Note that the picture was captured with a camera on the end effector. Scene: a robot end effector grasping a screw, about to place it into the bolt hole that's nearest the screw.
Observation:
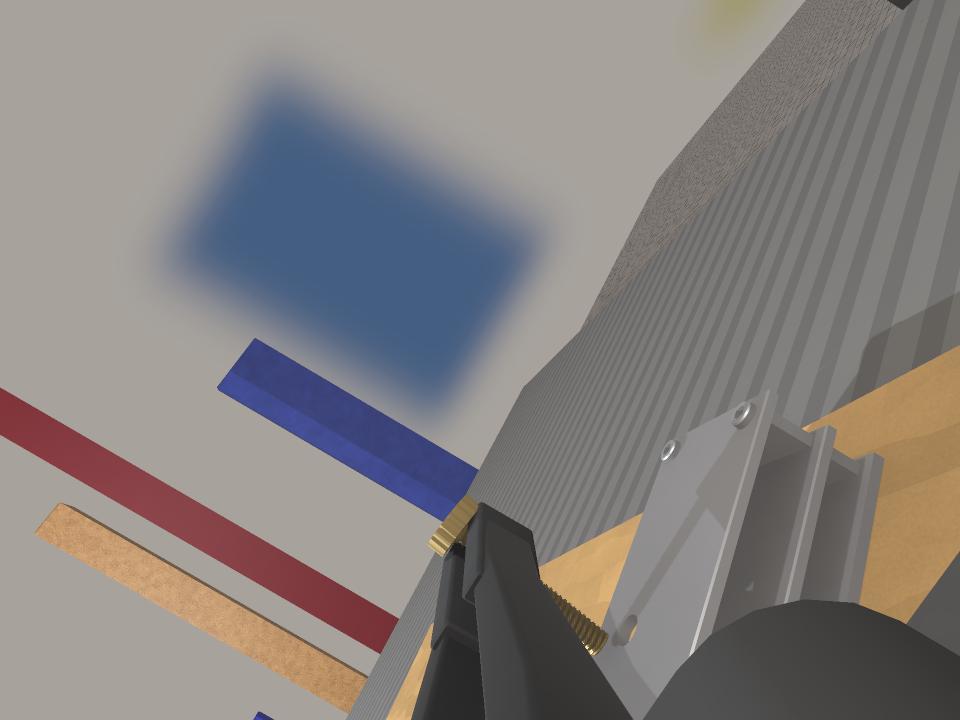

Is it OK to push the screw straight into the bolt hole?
Not yet. Tilt the screw's tail end 8.9 deg down in the image and 9.5 deg towards the camera, pivoting on its leading end. Shift the screw 5.5 mm up in the image and 4.2 mm towards the camera. Then push it straight in.
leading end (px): (601, 645)
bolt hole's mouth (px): (627, 630)
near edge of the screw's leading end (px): (603, 646)
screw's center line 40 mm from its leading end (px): (458, 528)
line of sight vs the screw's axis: 77.3 deg
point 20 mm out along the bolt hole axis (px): (548, 583)
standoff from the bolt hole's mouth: 2.2 mm
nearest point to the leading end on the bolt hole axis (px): (619, 625)
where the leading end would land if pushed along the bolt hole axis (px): (609, 649)
